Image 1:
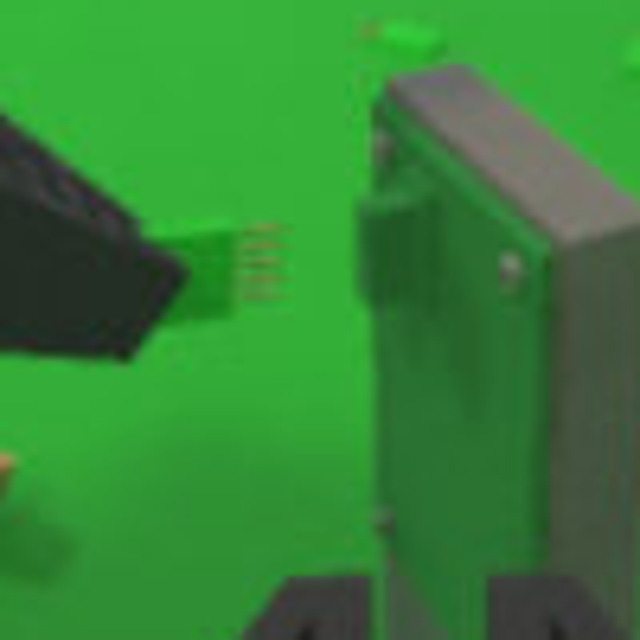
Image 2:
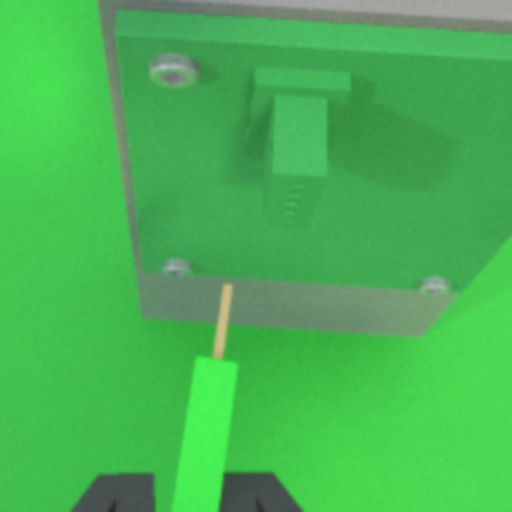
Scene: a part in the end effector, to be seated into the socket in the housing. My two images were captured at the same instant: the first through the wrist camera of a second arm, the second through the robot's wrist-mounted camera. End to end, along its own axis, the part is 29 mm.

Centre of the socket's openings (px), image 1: (362, 255)
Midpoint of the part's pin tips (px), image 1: (280, 260)
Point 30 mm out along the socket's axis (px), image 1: (157, 310)
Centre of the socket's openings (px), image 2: (292, 202)
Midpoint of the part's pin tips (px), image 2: (225, 305)
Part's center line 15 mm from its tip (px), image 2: (200, 476)
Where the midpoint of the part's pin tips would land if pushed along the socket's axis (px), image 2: (230, 203)
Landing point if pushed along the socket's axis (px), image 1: (344, 243)

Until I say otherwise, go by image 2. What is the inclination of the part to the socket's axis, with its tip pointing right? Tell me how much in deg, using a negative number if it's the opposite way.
5.1

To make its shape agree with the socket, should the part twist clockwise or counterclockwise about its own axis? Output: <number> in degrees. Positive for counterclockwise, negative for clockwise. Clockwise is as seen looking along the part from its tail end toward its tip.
0.0

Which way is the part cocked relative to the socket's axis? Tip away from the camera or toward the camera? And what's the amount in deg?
Away, 5.5°

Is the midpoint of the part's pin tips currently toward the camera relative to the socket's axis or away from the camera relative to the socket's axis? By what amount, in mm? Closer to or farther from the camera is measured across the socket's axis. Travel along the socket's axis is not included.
Away, 1.1 mm

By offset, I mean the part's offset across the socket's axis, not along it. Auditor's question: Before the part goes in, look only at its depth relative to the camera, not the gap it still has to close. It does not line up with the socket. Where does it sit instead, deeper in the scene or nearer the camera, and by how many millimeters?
Deeper in the scene, 1.1 mm

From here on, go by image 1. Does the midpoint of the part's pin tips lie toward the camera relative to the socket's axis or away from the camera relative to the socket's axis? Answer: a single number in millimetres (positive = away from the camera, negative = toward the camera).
5.8

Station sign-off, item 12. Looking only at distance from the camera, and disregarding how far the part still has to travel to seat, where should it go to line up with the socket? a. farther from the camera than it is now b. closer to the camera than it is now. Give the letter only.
b
